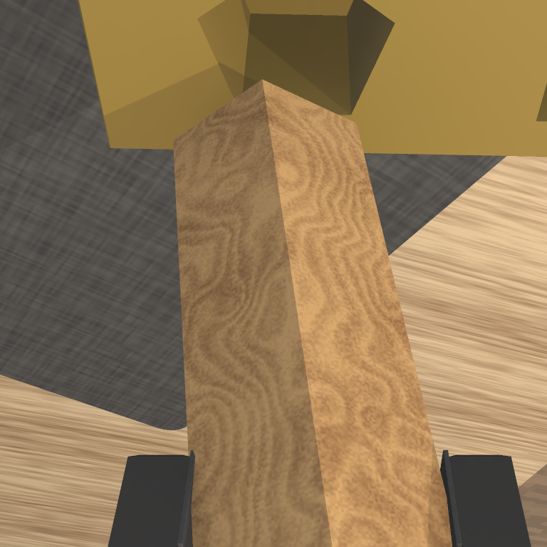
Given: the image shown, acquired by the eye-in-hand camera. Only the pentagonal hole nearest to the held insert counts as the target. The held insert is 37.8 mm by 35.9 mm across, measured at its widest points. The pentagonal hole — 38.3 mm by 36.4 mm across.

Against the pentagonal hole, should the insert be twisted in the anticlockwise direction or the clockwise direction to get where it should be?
clockwise
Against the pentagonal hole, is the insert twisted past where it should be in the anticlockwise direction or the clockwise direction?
anticlockwise
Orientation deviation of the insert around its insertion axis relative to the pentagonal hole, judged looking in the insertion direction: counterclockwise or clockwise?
counterclockwise
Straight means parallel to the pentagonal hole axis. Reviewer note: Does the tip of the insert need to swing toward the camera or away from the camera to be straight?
The tip needs to swing 4° away from the camera.
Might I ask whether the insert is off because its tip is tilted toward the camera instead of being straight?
Yes
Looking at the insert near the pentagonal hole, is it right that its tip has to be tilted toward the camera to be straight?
No
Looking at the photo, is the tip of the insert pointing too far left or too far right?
It's pointing too far left.
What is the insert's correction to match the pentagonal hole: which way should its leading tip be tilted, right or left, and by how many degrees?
Right, 8 degrees
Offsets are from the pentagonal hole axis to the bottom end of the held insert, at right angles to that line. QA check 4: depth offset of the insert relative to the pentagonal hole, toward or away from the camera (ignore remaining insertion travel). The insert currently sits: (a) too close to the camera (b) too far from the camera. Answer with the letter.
b
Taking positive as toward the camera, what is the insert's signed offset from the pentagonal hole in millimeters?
-20.5 mm
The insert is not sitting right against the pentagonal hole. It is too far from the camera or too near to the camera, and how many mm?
Too far from the camera, by 20.5 mm.
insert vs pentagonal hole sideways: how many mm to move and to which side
5.0 mm, right
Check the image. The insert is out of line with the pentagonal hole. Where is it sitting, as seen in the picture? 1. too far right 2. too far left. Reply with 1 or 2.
2
